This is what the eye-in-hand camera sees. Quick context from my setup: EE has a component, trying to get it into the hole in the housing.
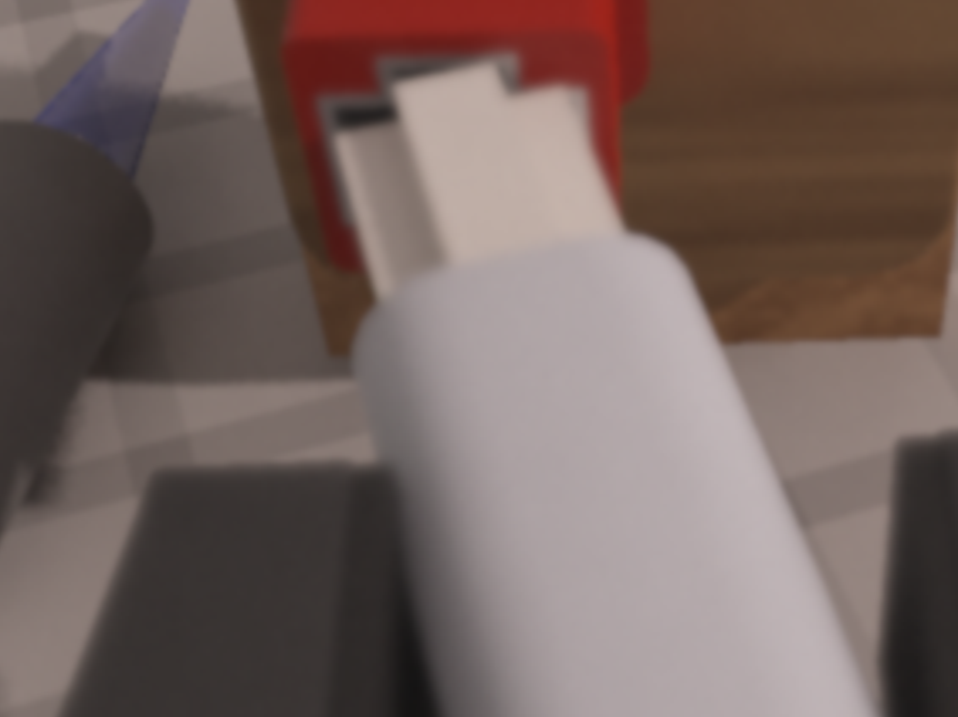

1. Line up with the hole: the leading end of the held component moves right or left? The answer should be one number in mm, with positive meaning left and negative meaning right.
0
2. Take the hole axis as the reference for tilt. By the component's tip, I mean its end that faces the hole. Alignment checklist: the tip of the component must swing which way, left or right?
right
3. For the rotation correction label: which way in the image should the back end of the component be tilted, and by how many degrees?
Left, 14.5°
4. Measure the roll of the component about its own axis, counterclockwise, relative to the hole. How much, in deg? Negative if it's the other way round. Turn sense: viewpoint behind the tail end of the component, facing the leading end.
1.4
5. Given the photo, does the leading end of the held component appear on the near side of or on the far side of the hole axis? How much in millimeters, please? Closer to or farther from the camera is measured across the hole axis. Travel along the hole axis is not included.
1 mm to the near side
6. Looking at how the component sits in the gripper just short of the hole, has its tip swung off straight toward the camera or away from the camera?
Its tip has swung 2.6° away from the camera.
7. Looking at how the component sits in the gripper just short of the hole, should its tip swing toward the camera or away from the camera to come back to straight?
Its tip should swing 2.6° toward the camera.
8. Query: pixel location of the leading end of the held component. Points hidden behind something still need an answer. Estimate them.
(458, 159)
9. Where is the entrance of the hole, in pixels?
(461, 158)
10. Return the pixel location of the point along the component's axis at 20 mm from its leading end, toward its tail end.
(554, 438)
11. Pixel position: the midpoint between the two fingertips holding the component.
(655, 566)
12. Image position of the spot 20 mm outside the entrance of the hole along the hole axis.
(443, 446)
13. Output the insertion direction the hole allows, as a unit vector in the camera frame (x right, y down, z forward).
[-0.04, -0.80, 0.59]
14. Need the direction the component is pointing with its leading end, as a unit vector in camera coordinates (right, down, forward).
[-0.30, -0.77, 0.57]
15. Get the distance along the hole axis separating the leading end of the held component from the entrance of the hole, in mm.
2
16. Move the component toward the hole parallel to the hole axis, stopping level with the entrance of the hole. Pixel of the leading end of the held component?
(459, 139)
